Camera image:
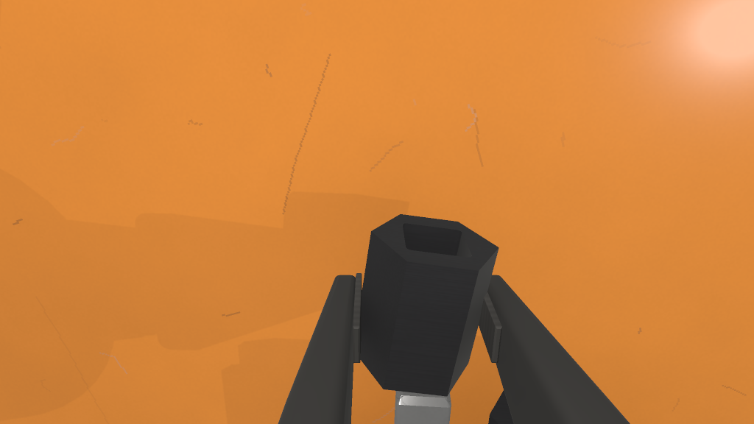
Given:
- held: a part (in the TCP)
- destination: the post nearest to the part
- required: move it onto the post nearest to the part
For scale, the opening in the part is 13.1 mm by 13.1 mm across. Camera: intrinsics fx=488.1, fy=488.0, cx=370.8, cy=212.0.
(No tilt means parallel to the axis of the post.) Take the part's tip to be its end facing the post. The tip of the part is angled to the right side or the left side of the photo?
It is angled to the left side.
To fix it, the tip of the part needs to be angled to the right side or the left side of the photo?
It needs to be angled to the right side.
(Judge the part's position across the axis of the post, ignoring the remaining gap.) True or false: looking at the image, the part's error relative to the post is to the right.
False
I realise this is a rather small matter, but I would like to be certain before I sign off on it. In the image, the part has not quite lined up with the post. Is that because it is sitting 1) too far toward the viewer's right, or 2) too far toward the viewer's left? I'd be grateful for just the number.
2
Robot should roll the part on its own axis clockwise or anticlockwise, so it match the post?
clockwise
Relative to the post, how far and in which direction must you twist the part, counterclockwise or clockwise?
Twist it 3° clockwise.
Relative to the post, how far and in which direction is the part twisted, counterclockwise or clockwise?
It's twisted 3° counterclockwise.
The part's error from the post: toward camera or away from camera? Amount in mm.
Toward camera, 3 mm.
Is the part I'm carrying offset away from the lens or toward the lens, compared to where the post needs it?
It's offset toward the lens.
